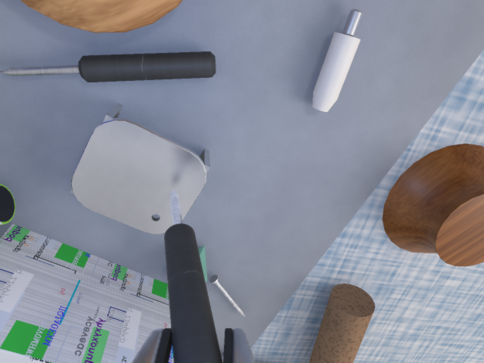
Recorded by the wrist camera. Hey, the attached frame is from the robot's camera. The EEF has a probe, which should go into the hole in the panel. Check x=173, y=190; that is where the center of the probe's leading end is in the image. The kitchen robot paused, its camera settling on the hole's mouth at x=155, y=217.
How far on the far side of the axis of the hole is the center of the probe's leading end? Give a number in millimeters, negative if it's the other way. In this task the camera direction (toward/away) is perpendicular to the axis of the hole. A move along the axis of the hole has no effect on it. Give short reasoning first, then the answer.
Tip at x=173, y=190, hole at x=155, y=217
Gap along the axis ≈ 2.9 mm
Pushed straight in, it lands at x=173, y=187
Its miss has a component of 33.0 px towards the camera
Scale that way ≈ 1.75 px/mm
Offset = 33.0 / 1.75 = 18.9 mm
So: -18.9
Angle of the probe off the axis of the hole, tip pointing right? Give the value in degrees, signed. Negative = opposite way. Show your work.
Tip at x=173, y=190
50 mm back along its center line: x=183, y=259
If it were straight, that would be at x=161, y=261
The difference has a component of 20.6 px right
At about 2.98 px/mm, that's 20.6 / 2.98 = 6.9 mm
Its rear end leans asin(6.9 / 50) = 8° that way, so its tip points left
So: -8
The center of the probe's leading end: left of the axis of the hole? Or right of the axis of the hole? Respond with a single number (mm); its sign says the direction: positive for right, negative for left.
+5.5
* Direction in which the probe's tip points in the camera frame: [-0.25, -0.45, 0.86]
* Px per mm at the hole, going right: 2.1
